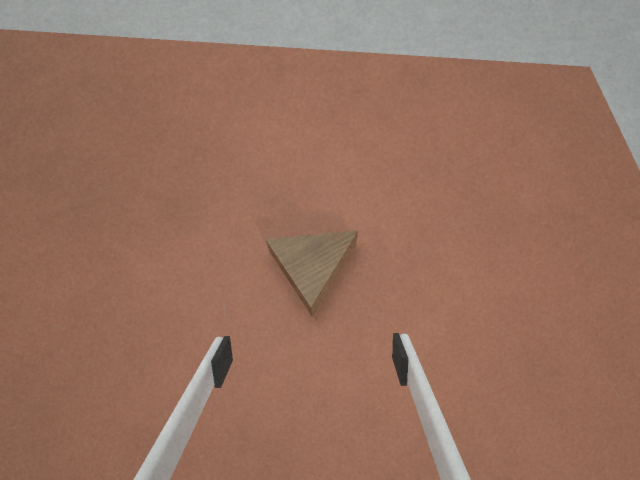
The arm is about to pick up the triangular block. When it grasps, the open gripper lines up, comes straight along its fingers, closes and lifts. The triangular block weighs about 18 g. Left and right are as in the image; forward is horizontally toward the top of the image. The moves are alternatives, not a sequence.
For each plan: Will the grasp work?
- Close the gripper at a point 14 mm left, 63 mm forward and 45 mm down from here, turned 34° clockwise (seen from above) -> No.
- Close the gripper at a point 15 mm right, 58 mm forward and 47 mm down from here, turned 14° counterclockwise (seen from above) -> No.
